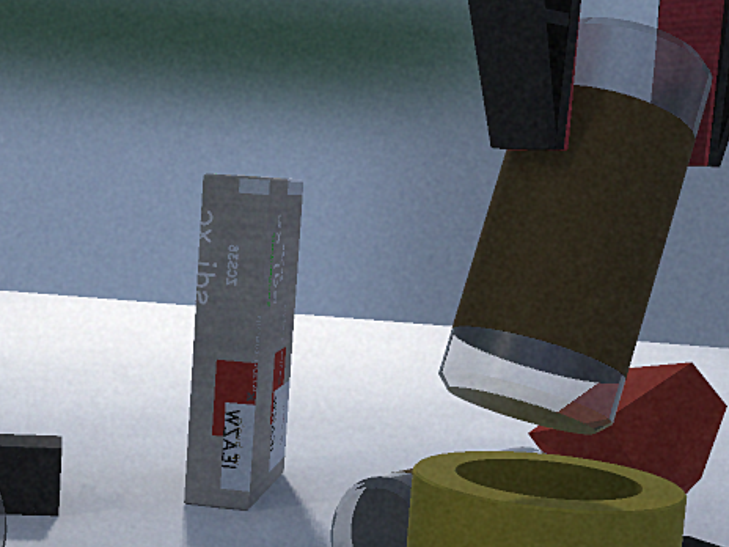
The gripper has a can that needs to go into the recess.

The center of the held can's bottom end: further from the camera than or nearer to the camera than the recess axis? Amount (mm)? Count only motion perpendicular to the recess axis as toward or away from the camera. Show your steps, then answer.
Lower end at (520, 410), recess at (547, 478)
Gap along the axis ≈ 12.1 mm
Pushed straight in, it lands at (513, 487)
Its miss has a component of 12.8 px nearer to the camera
Scale that way ≈ 1.28 px/mm
Offset = 12.8 / 1.28 = 10.0 mm
Answer: 10.0 mm nearer
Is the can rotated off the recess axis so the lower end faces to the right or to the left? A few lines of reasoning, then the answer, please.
Lower end at (520, 410)
50 mm back along its center line: (609, 111)
If it were straight, that would be at (550, 83)
The difference has a component of 62.9 px to the right
At about 6.6 px/mm, that's 62.9 / 6.6 = 9.5 mm
Its top leans asin(9.5 / 50) = 11° that way, so its lower end points to the left
Answer: left
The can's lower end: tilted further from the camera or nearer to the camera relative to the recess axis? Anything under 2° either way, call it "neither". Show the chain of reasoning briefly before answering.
If it were straight, the can would be seen about 81° from end-on
It's seen about 97° from end-on
Its top leans 97 - 81 = 16° further from the camera, so its lower end points nearer to the camera
Answer: nearer
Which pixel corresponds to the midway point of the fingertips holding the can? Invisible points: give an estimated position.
(608, 157)
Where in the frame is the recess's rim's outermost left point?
(455, 468)
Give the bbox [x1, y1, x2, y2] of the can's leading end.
[447, 386, 595, 434]
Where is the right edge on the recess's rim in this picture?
(642, 488)
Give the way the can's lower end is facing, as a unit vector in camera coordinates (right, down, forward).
[-0.30, 0.95, -0.11]
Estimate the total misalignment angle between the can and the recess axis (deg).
20
